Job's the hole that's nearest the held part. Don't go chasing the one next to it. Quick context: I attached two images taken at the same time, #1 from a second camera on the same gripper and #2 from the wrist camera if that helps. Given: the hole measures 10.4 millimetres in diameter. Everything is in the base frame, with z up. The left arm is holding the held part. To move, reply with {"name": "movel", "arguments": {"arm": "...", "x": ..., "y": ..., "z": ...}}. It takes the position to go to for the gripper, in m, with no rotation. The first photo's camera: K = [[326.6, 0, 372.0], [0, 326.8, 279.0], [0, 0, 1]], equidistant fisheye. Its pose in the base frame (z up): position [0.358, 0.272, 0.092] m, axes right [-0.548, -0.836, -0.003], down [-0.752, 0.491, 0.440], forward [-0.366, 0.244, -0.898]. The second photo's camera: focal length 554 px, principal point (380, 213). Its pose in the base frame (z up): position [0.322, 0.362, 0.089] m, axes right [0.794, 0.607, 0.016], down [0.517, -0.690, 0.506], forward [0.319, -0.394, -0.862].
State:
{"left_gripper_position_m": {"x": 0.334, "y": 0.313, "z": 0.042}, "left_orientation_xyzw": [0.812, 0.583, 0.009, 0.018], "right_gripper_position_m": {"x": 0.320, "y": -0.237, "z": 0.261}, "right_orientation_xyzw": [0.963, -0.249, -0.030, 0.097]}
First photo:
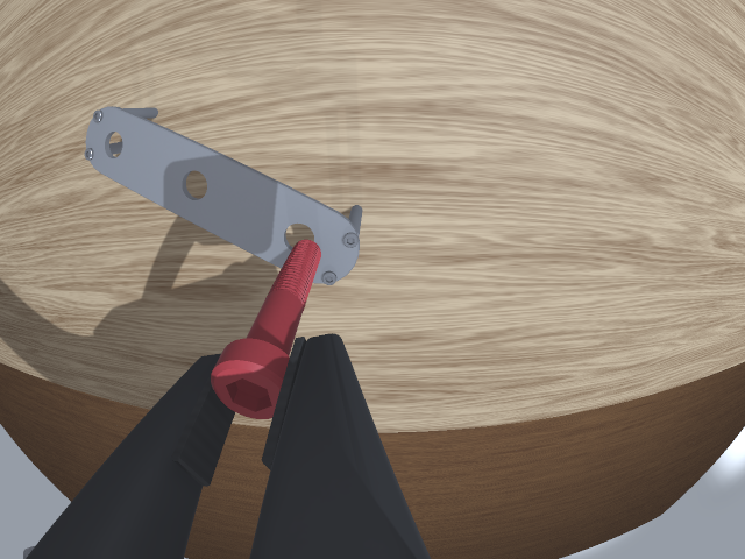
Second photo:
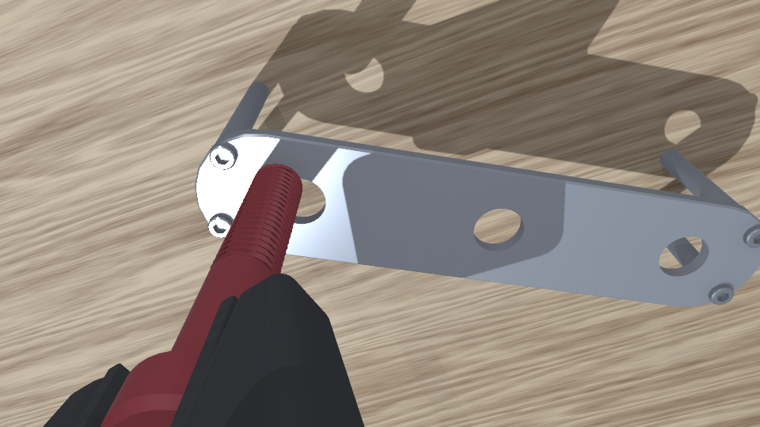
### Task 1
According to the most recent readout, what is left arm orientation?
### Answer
[0.812, 0.583, 0.009, 0.018]
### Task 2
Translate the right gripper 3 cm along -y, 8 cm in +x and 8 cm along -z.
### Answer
{"name": "movel", "arguments": {"arm": "right", "x": 0.400, "y": -0.267, "z": 0.181}}
